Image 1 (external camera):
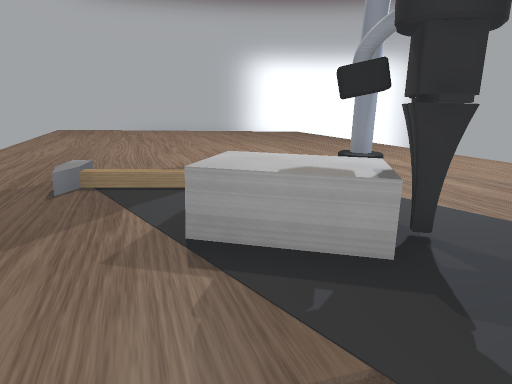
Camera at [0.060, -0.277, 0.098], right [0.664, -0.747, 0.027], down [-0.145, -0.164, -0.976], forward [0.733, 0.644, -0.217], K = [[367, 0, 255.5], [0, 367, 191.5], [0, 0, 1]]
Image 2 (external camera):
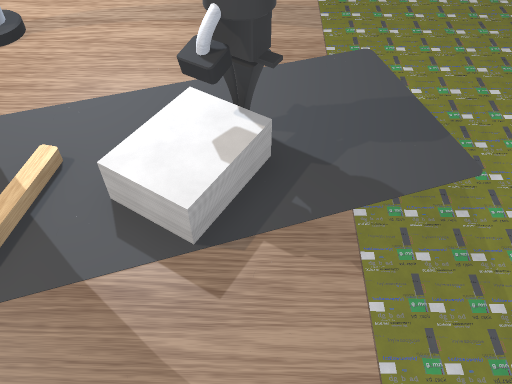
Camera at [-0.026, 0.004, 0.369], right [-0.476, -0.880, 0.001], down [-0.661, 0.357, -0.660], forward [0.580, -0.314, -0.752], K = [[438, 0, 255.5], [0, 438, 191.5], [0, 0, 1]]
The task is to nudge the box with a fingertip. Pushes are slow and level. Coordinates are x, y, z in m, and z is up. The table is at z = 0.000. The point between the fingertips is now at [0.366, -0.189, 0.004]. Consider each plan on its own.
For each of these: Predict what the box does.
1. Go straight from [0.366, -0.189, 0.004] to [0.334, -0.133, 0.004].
It slides along with almost no turn.
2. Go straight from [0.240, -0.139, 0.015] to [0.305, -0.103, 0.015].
It slides along with almost no turn.
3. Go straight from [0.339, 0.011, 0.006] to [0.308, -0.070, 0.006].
It slides, and turns counterclockwise by about 20° (seen from above).
